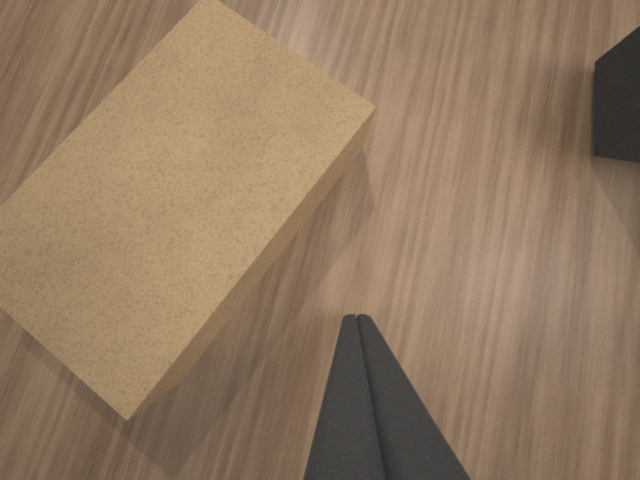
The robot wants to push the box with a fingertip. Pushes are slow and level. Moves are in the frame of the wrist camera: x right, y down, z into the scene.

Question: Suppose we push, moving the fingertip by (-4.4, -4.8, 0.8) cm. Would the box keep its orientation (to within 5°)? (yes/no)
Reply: no
